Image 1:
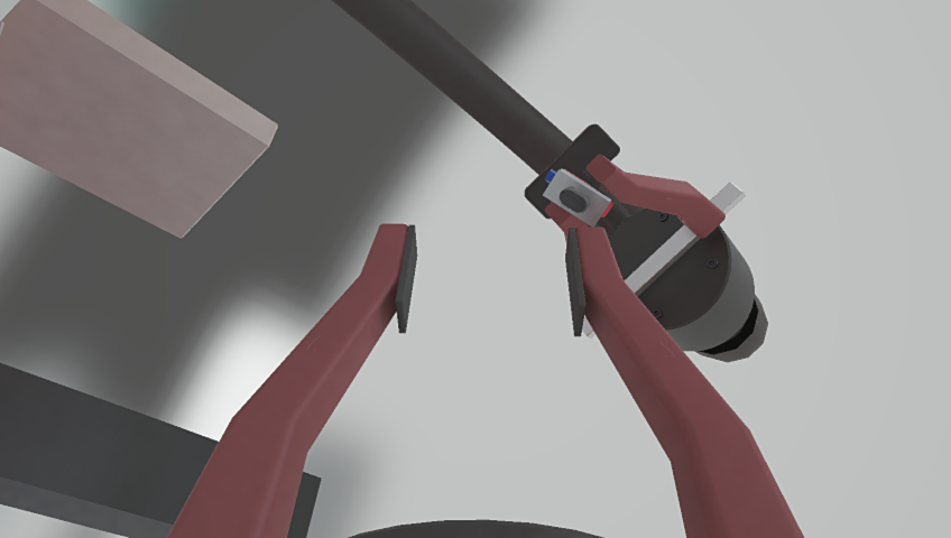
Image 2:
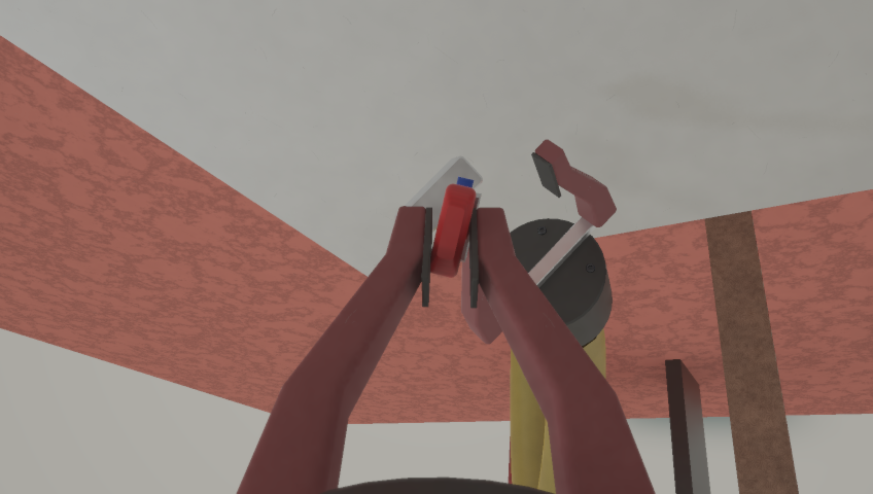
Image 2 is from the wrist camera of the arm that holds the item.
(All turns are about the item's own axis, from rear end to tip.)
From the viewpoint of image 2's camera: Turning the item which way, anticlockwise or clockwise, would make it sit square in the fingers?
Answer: anticlockwise

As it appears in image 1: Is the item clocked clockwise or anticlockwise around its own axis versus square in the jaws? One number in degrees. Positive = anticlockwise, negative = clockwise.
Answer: +12

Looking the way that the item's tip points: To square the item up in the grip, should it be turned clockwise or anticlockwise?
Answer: anticlockwise
